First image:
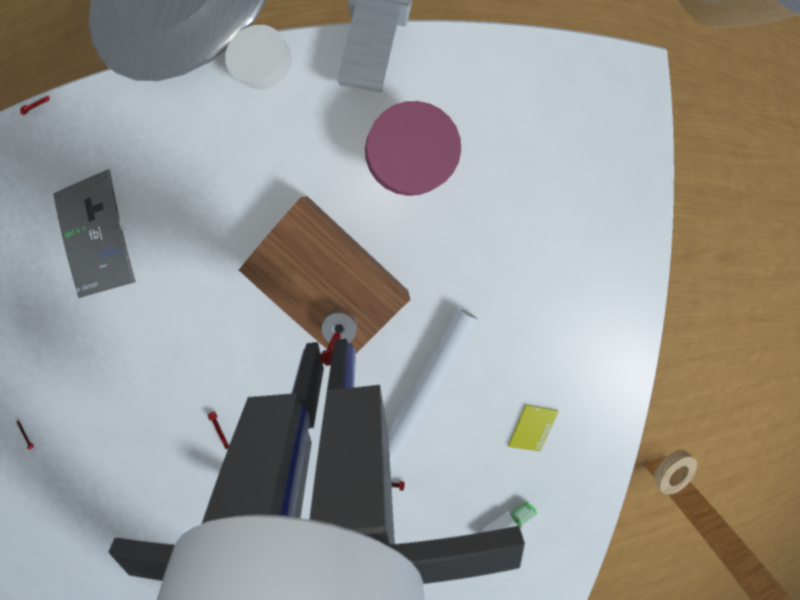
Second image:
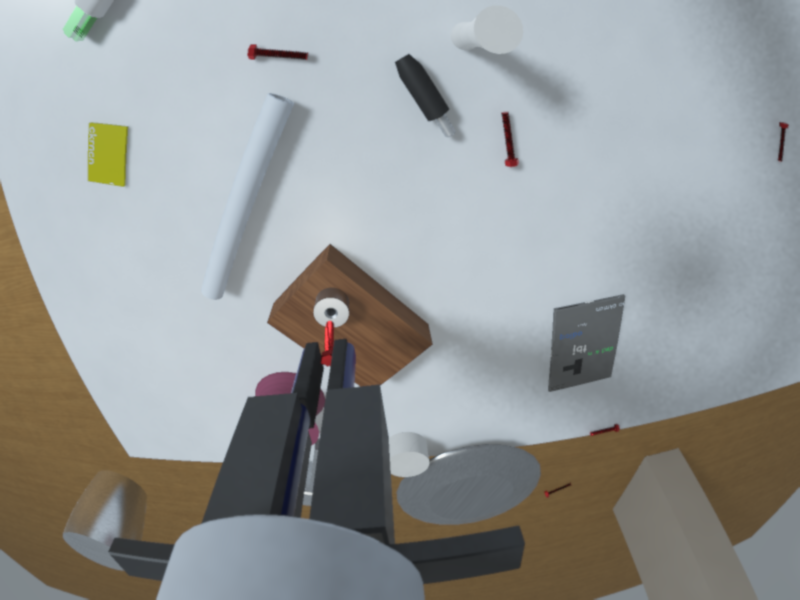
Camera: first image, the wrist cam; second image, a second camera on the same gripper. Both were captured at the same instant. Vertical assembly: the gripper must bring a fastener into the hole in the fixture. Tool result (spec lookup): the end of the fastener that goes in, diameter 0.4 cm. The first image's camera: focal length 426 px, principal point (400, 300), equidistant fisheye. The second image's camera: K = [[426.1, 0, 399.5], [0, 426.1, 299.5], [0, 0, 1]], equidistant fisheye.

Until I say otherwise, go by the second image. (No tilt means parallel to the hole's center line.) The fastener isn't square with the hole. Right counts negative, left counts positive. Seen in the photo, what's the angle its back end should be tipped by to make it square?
2°
